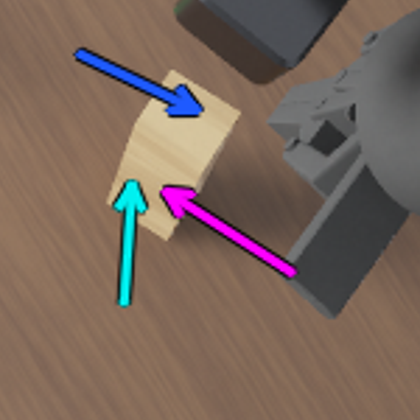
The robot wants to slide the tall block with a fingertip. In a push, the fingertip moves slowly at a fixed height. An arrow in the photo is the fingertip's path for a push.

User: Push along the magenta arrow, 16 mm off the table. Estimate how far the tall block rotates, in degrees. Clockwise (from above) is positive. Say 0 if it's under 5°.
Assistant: 0
